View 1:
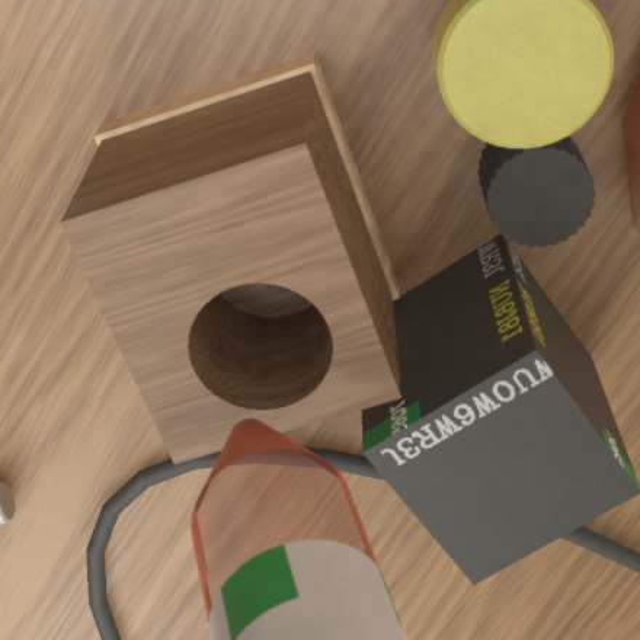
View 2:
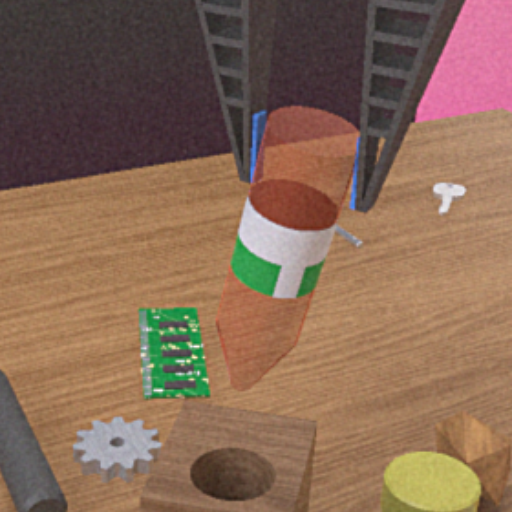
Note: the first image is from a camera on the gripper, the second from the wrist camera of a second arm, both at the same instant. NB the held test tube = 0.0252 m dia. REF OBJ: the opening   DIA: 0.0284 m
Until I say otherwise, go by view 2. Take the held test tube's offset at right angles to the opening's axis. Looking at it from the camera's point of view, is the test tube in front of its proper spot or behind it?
behind

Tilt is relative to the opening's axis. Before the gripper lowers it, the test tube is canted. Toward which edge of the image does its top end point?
Right

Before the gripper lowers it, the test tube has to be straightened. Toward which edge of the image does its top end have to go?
Left

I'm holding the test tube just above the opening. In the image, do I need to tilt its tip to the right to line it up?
Yes

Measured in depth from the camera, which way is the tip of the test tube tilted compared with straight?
Away from the camera

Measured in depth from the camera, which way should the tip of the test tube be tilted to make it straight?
Toward the camera

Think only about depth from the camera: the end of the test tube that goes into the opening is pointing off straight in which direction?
Away from the camera

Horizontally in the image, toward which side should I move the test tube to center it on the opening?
The left.

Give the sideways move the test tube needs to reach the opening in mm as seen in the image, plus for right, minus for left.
-1.2 mm

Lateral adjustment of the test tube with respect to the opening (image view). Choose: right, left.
Left
